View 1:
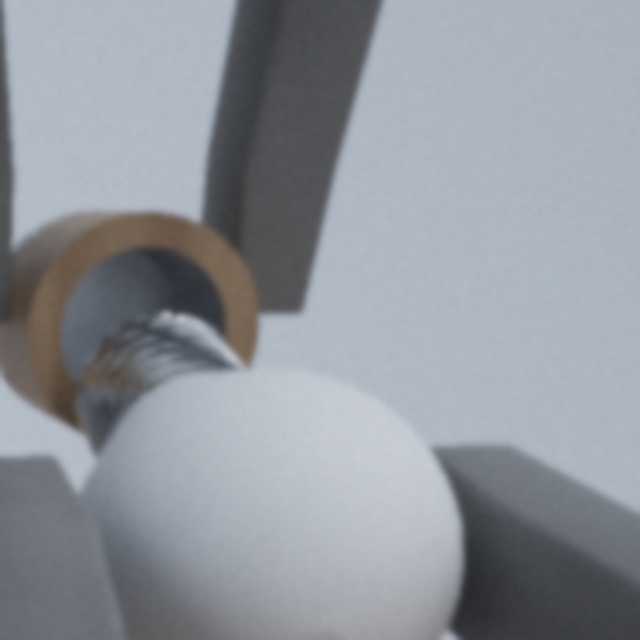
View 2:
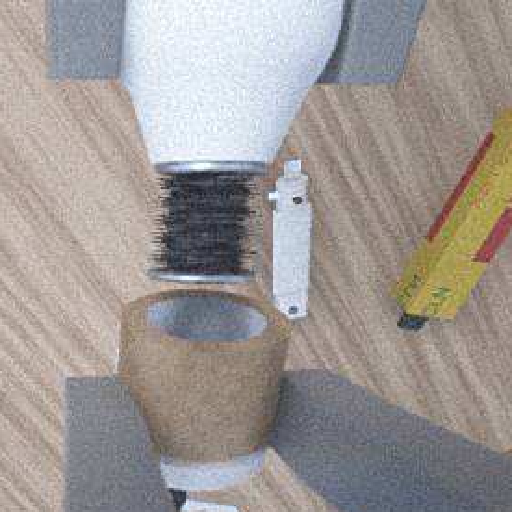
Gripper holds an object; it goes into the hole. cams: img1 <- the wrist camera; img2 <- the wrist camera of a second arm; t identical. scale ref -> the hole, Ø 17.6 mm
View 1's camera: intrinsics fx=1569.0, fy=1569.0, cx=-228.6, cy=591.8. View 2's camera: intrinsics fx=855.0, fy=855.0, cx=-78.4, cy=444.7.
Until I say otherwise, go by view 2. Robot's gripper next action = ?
Swing the object's back end 3° right and 16° closer to the camera, pivoting on its leading end. Move the object 1.6 mm right and 5.1 mm closer to the camera. Then push it straight in.
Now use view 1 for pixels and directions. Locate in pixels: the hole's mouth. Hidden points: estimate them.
(144, 332)
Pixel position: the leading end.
(153, 388)
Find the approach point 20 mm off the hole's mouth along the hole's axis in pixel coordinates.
(208, 349)
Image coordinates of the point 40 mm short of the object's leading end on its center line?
(272, 579)
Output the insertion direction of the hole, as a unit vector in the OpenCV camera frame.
[-0.07, -0.24, 0.97]
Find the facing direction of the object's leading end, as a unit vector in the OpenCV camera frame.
[-0.03, -0.50, 0.87]
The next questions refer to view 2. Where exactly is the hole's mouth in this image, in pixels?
(204, 318)
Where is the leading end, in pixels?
(199, 279)
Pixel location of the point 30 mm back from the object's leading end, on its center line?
(218, 69)
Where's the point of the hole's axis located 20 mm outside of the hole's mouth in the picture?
(224, 184)
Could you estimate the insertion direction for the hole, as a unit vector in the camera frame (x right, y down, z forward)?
[0.04, 0.86, 0.51]
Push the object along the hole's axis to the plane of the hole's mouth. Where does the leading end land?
(195, 305)
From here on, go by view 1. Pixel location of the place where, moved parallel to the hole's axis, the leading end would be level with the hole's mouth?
(141, 383)
